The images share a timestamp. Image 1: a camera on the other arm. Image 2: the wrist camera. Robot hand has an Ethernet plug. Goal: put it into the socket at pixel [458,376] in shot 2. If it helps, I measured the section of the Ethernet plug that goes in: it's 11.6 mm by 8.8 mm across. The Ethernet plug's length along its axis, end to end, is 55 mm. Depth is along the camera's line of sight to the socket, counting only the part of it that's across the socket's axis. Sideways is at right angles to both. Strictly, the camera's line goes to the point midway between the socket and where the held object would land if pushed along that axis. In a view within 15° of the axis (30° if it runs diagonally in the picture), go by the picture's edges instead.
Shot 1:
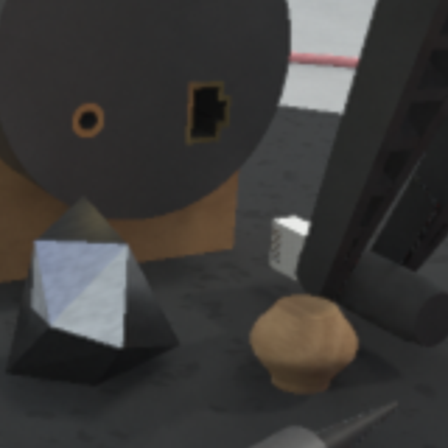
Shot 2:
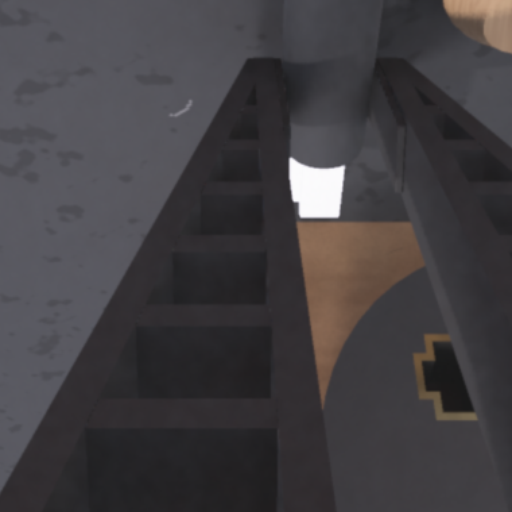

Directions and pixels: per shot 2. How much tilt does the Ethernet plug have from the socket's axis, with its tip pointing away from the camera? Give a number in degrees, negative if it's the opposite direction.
+0.8
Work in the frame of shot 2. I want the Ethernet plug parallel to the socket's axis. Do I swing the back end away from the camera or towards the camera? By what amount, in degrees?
Away, 0.8°
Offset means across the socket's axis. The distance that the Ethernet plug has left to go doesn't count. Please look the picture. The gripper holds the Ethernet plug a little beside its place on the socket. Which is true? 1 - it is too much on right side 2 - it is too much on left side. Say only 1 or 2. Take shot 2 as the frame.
2
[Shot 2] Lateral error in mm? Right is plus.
-29.0 mm
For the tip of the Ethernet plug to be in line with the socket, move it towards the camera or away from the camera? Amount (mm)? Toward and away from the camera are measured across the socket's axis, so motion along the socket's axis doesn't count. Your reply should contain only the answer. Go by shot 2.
Towards, 24.7 mm
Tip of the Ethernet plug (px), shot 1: (282, 241)
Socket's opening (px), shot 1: (204, 112)
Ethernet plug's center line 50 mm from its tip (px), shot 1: (420, 311)
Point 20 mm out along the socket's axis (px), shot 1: (253, 133)
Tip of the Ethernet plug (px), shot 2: (317, 189)
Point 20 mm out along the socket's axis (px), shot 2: (481, 313)
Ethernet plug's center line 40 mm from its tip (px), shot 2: (330, 33)
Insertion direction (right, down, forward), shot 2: [0.00, 0.70, 0.71]
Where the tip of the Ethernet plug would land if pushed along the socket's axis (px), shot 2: (315, 208)
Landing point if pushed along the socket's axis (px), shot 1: (269, 234)
